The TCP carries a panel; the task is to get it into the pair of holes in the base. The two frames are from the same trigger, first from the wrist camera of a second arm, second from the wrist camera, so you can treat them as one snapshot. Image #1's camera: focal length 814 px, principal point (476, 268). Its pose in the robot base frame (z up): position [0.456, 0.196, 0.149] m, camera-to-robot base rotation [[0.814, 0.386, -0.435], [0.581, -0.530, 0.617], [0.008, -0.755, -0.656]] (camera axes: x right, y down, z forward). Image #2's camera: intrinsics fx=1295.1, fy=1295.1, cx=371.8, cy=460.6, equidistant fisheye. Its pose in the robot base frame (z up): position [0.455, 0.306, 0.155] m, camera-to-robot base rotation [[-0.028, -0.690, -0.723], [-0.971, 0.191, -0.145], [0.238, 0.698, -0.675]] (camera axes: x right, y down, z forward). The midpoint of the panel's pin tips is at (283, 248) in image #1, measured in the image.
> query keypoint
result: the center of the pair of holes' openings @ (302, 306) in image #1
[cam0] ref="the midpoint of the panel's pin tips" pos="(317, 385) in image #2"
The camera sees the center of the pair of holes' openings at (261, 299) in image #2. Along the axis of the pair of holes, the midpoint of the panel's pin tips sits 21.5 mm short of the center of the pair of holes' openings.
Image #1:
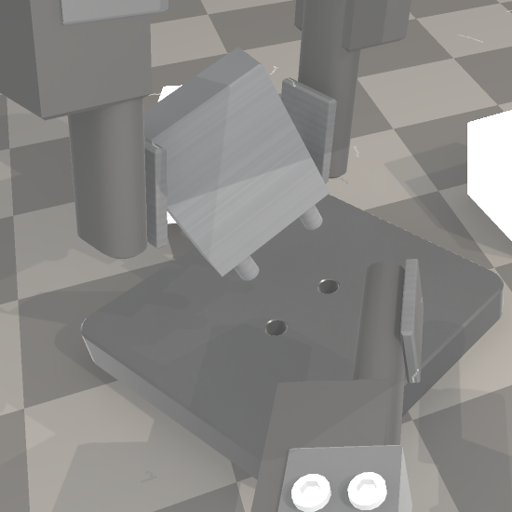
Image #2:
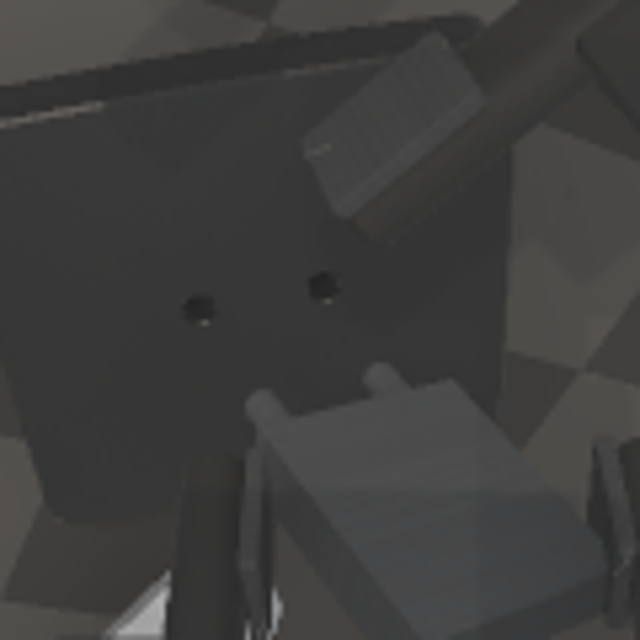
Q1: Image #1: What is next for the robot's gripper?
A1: Tilt the panel's rear end 15 degrees right and 10 degrees away from the camera, pivoting on its tip. Turn it 14 degrees counterclockwise, as seen from its rear end. Shift the panel 2 mm right and 3 mm away from the camera. Then slide it straight in.

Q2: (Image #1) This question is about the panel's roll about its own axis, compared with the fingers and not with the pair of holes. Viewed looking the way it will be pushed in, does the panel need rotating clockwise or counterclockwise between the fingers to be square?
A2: counterclockwise

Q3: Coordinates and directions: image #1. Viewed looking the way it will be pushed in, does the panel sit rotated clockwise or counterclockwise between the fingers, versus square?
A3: clockwise

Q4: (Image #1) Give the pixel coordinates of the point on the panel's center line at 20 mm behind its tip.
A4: (245, 191)

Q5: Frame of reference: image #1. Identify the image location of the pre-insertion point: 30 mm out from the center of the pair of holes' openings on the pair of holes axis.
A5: (285, 208)

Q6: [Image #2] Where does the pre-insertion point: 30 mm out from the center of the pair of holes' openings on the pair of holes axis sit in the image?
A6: (303, 442)

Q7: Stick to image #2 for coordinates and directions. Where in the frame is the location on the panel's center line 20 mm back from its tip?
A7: (398, 482)

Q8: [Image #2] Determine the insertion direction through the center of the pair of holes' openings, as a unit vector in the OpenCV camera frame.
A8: [-0.24, -0.70, 0.67]

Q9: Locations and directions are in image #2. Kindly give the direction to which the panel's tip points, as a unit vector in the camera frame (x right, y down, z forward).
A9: [-0.52, -0.63, 0.57]

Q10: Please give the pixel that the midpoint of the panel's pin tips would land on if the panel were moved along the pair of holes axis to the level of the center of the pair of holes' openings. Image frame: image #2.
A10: (286, 287)

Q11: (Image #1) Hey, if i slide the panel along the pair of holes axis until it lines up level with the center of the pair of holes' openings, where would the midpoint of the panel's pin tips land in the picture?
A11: (296, 316)
